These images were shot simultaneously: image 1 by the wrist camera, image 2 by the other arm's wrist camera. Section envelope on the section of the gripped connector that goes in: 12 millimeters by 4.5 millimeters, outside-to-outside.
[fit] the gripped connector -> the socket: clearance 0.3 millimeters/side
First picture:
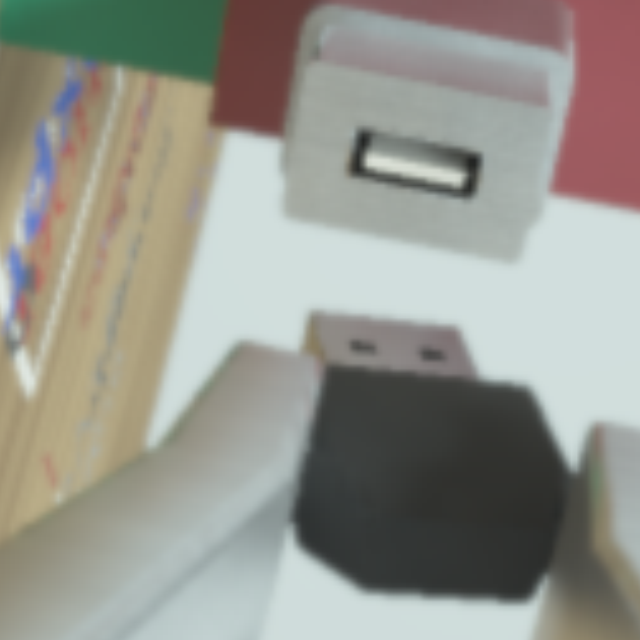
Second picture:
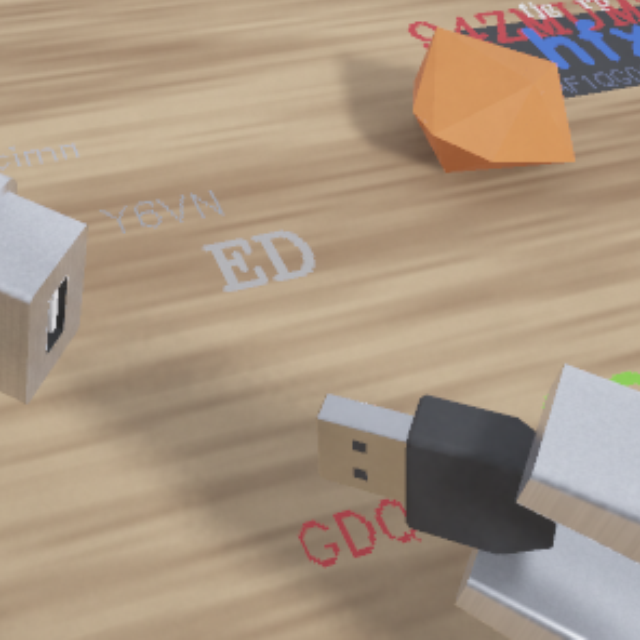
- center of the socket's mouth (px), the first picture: (415, 164)
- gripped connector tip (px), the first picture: (379, 342)
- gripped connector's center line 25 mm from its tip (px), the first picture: (440, 520)
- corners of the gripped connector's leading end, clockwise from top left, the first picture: (308, 307), (460, 324), (447, 376), (296, 360)
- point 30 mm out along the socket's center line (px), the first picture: (388, 288)
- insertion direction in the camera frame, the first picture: [0.01, -0.31, 0.95]
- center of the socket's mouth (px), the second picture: (56, 315)
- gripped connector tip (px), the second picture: (322, 435)
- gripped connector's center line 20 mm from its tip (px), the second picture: (477, 478)
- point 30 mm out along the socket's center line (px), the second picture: (249, 403)
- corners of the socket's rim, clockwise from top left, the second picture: (67, 274), (63, 330), (46, 355), (49, 299)
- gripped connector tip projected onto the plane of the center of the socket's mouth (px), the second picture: (56, 315)
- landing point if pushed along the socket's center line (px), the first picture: (417, 164)
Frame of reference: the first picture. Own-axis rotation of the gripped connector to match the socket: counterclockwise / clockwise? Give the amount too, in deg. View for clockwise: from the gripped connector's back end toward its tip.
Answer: counterclockwise, 1.7 degrees
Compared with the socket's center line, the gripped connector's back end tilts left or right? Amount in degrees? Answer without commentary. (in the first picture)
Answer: right, 14.7 degrees
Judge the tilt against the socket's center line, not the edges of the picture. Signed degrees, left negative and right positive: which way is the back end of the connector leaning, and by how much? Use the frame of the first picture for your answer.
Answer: +14.7°
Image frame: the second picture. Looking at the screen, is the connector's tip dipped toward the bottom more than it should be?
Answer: Yes
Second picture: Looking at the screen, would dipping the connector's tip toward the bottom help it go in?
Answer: No
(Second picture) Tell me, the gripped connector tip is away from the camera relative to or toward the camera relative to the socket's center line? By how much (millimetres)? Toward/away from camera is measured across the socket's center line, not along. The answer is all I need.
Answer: toward, 0.1 mm
